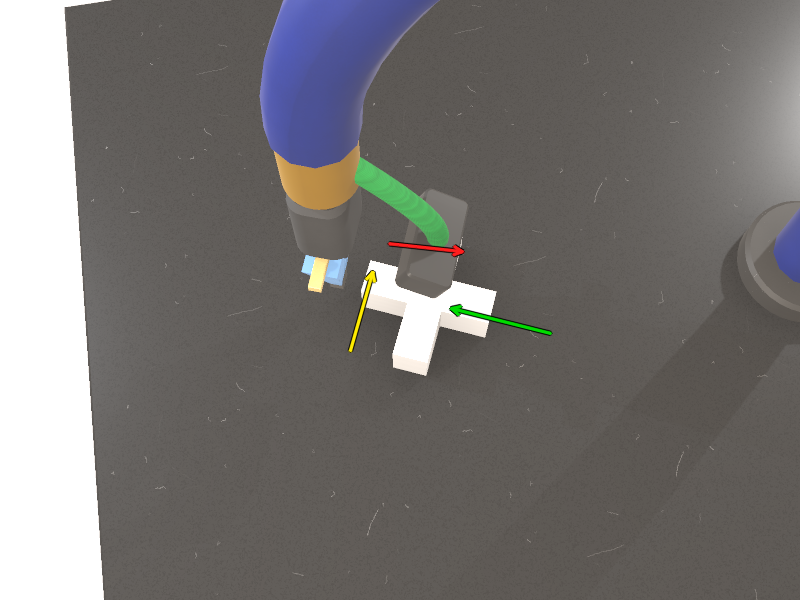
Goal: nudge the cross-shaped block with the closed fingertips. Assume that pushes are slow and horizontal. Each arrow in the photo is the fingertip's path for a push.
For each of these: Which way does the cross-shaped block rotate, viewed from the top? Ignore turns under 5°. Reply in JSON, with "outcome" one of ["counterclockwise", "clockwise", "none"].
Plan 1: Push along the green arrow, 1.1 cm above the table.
{"outcome": "none"}
